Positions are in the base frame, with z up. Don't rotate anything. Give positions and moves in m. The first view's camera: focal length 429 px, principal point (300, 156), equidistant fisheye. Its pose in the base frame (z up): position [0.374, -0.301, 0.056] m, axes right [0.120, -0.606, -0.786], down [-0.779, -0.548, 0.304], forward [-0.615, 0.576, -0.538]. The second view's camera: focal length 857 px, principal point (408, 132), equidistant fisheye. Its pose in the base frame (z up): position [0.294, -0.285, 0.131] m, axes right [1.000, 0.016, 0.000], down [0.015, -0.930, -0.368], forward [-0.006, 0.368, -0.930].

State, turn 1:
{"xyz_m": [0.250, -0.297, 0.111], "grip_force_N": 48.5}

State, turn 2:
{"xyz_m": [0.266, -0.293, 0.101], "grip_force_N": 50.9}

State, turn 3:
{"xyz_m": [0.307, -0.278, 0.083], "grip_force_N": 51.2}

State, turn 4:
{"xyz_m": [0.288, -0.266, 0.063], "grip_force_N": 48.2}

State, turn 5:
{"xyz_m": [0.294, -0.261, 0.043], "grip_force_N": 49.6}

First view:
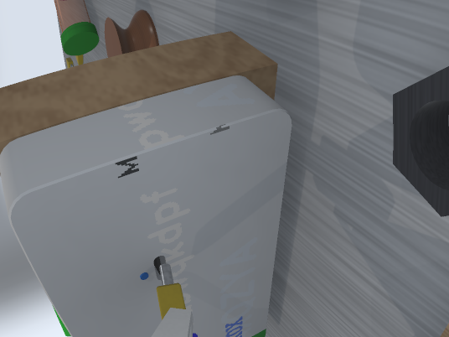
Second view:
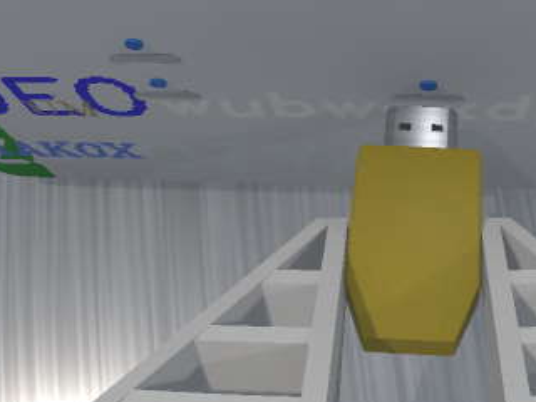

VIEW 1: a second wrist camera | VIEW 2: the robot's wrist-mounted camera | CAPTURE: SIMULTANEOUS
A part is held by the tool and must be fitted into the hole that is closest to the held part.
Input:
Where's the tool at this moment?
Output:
[0.294, -0.261, 0.043]
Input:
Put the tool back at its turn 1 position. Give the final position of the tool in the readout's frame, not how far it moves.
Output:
[0.250, -0.297, 0.111]
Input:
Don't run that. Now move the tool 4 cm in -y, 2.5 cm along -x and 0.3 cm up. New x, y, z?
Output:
[0.269, -0.301, 0.046]
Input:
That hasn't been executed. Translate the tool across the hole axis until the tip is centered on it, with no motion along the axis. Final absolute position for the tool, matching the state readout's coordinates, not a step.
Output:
[0.295, -0.261, 0.044]
